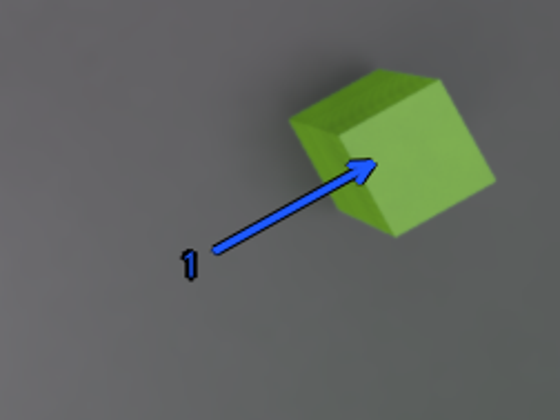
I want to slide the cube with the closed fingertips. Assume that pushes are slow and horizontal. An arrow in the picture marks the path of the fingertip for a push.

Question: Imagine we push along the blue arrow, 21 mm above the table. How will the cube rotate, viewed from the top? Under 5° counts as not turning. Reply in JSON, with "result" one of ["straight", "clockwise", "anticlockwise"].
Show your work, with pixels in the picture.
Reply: The push goes from [216, 250] to [370, 164].
In the picture, it goes mostly right.
The center of mass is at [386, 148]. Projected to the push's height, it's at [394, 150].
The push's line passes through the center of mass.
Pushing right, through the center of mass, slides it with almost no turn.
Answer: {"result": "straight"}
